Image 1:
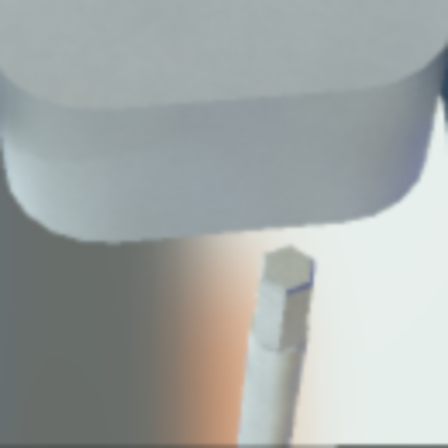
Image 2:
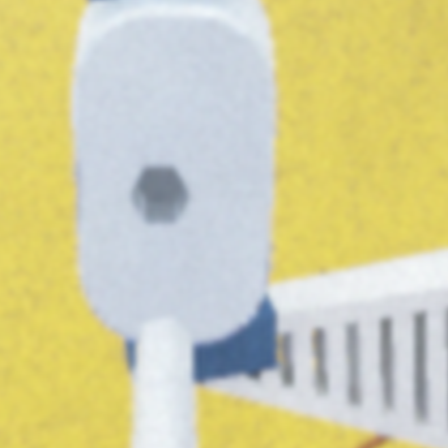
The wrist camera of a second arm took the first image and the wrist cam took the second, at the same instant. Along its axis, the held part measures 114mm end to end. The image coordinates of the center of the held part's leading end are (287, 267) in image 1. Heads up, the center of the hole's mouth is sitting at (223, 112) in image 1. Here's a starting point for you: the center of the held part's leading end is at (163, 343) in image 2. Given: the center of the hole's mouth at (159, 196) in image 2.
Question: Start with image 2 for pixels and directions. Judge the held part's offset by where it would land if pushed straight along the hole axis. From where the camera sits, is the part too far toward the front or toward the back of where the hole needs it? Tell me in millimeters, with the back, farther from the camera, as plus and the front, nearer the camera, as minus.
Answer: +6.2 mm

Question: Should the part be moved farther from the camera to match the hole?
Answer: No

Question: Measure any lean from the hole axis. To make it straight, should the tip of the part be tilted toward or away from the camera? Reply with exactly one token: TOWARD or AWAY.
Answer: TOWARD

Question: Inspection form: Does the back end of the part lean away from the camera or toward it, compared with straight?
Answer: The back end leans 2° toward the camera.

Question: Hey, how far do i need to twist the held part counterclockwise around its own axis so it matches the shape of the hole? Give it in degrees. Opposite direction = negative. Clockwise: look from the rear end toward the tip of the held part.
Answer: -12

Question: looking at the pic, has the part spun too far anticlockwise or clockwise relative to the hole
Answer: anticlockwise

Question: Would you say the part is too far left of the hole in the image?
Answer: No

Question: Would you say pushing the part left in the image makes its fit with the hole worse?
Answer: No
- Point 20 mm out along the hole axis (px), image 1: (219, 254)
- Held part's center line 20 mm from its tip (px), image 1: (272, 380)
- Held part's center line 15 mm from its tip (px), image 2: (163, 405)
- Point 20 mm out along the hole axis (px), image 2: (157, 269)
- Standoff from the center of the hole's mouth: 22.3 mm
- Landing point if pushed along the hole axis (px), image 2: (165, 258)
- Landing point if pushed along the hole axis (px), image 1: (301, 111)

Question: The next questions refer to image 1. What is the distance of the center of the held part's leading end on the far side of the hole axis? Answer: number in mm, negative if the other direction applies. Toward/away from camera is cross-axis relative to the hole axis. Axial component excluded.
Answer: 0.5
